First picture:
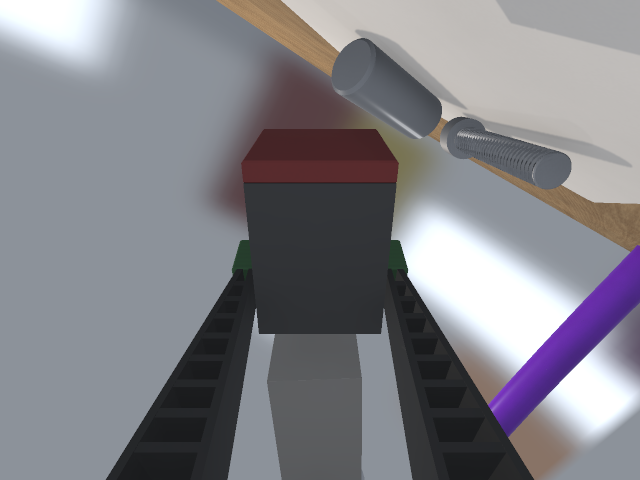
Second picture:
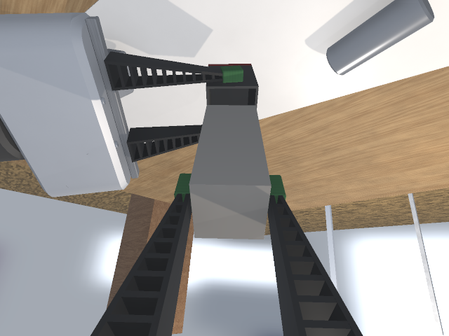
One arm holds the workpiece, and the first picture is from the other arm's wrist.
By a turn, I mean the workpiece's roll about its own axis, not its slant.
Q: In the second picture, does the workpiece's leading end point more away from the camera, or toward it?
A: Away
